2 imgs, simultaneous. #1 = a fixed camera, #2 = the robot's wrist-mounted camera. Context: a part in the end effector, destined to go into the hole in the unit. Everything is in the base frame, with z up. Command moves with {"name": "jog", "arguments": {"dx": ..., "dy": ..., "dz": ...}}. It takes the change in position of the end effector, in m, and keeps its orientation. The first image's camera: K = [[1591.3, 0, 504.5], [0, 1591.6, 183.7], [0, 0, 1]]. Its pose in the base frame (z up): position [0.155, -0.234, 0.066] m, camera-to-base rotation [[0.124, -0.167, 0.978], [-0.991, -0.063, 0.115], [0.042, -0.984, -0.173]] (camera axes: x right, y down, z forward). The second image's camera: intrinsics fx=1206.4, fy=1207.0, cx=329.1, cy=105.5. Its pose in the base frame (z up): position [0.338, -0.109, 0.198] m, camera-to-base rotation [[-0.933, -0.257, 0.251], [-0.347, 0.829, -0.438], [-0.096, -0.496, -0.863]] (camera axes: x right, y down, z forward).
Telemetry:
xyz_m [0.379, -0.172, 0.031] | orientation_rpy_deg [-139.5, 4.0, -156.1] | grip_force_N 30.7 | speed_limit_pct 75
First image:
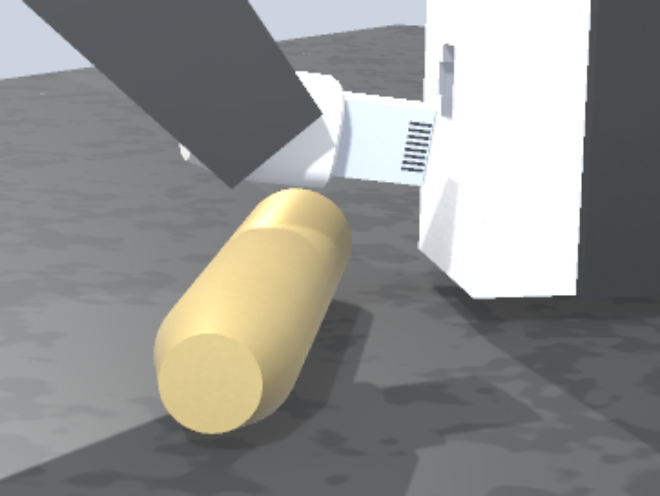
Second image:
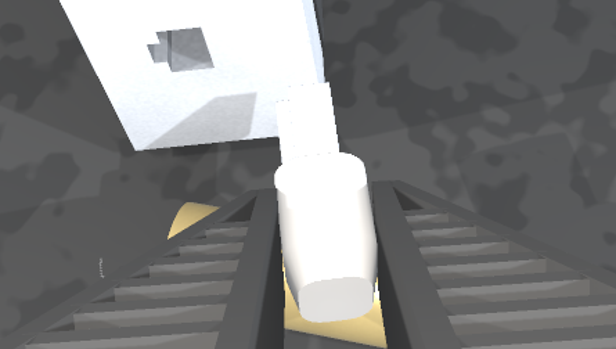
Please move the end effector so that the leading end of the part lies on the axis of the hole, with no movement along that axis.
{"name": "jog", "arguments": {"dx": 0.017, "dy": 0.008, "dz": 0.007}}
